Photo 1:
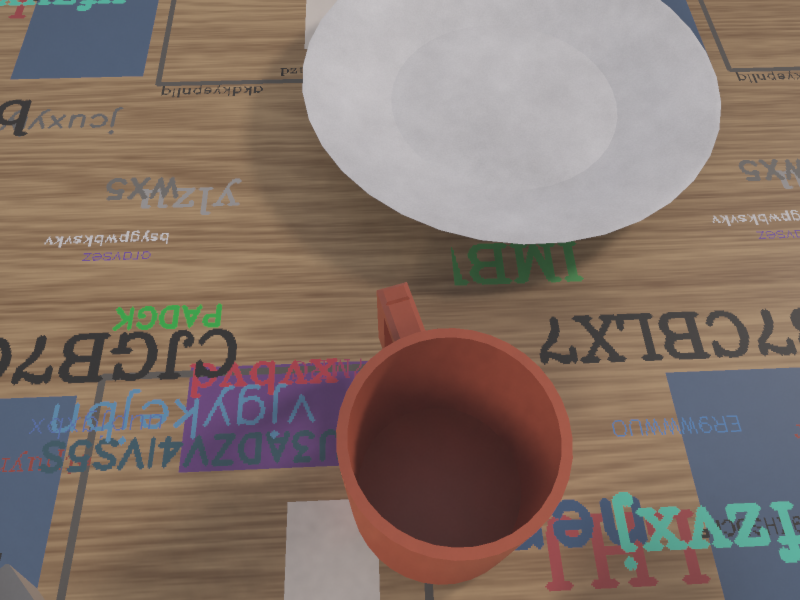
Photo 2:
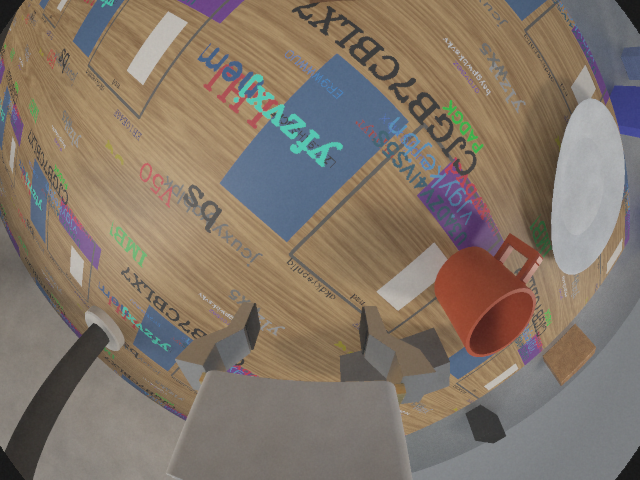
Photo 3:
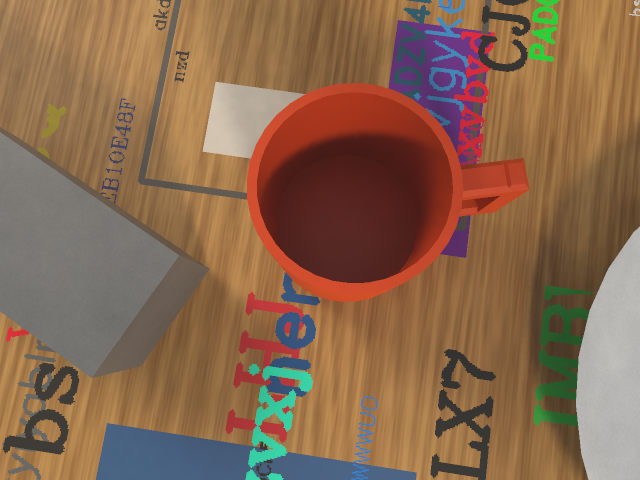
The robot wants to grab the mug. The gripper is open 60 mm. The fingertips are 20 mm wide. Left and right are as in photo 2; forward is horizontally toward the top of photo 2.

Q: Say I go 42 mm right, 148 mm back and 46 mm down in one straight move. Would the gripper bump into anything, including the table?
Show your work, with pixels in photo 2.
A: Path of the gripper's tip: (308, 318) to (352, 386)
Height above the table: 81 mm to 35 mm
After 118 mm, a finger hits the block at (383, 384).
Answer: Yes.
